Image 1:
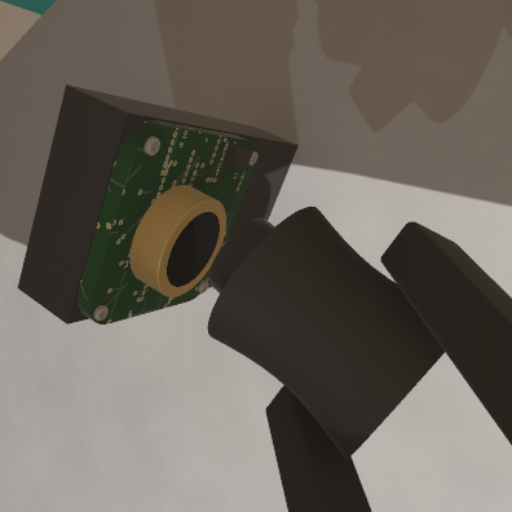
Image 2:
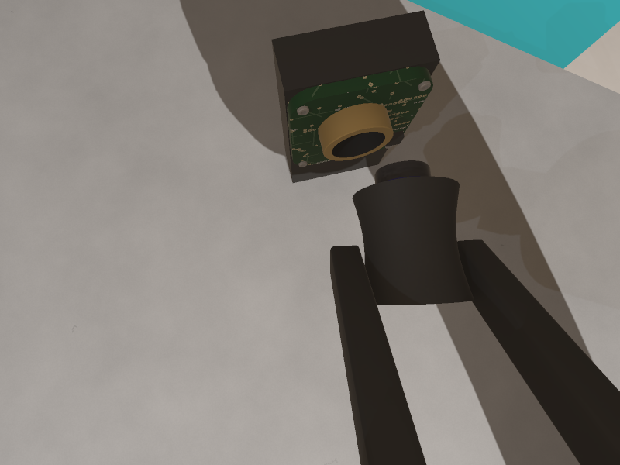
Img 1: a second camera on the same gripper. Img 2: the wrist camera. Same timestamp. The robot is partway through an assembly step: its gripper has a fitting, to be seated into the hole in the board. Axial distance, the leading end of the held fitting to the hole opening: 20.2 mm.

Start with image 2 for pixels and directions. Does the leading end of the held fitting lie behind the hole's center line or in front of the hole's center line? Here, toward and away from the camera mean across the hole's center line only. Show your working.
Image 2: tip at [401, 170], hole at [358, 145]
Image 1: tip at [237, 252], hole at [194, 250]
Let g be the gap along the axis, d the offset away from image 2's camera, and s the offset to the right in image 2
s ≈ 14.5 mm
In image 2 it looks 14.7 mm out along the axis: 0.93 g + 0.36 d - 0.02 s = 14.7
In image 1 it looks -4.9 mm across the axis (down is positive): -0.61 d - 0.79 s = -4.9
Solving: g = 20.3 mm, d = -10.7 mm
Answer: In front
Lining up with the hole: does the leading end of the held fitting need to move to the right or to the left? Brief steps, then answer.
Tip at [401, 170], hole at [358, 145]
Gap along the axis ≈ 20.2 mm
Pushed straight in, it lands at [388, 125]
Its miss has a component of 34.5 px to the right
Scale that way ≈ 2.37 px/mm
Offset = 34.5 / 2.37 = 14.6 mm
Answer: Left
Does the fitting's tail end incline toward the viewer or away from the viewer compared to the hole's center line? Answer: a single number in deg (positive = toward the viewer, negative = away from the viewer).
3
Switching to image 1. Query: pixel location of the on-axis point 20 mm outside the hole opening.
[248, 280]
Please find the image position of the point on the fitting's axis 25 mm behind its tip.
[312, 313]
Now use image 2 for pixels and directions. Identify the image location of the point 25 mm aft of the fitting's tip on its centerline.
[407, 230]
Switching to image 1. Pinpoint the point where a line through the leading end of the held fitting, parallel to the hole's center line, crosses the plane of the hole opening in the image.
[177, 219]
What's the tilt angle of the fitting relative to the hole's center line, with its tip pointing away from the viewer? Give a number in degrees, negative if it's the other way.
-3
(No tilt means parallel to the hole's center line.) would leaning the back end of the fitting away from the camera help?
no
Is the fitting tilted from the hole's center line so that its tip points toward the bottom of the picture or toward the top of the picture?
Up
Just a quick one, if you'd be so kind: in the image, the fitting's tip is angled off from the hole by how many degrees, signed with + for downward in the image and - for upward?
-10°
